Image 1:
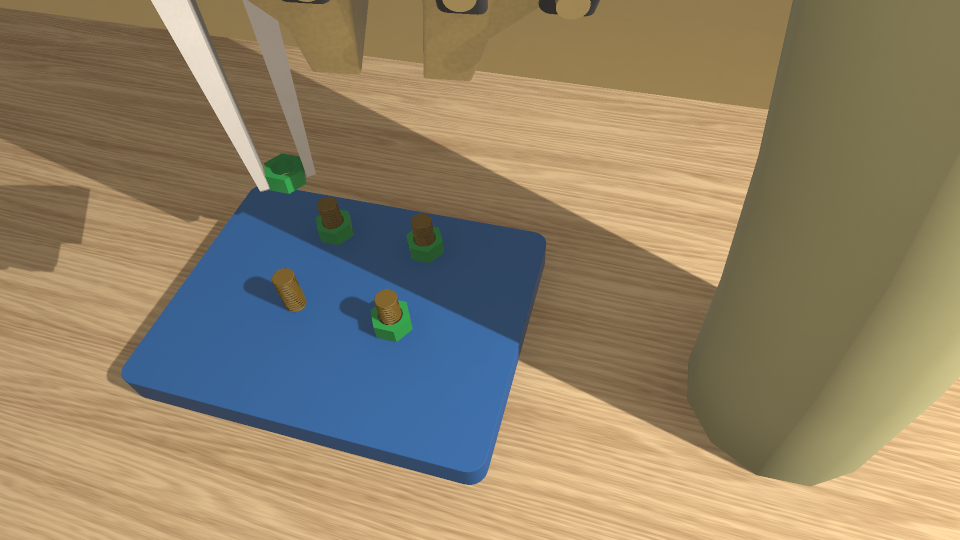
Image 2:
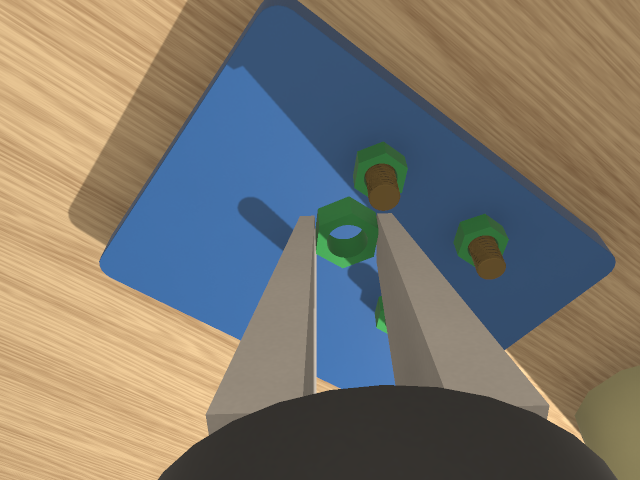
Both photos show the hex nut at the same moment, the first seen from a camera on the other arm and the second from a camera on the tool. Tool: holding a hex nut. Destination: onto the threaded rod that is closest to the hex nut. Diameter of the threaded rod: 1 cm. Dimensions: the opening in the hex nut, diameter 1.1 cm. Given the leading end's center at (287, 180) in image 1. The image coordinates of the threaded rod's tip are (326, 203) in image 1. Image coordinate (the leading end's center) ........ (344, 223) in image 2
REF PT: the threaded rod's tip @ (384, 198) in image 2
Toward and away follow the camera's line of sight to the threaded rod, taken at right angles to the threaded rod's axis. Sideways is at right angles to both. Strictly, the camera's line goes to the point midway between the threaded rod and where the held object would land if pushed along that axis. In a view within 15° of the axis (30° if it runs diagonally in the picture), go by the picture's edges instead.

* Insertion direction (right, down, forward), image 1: [0.04, 0.62, 0.78]
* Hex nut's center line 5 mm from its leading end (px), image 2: (346, 234)
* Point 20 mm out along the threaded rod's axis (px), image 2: (391, 236)
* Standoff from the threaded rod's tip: 17.4 mm
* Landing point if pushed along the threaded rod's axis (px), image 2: (342, 191)
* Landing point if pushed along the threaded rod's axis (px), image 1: (298, 207)
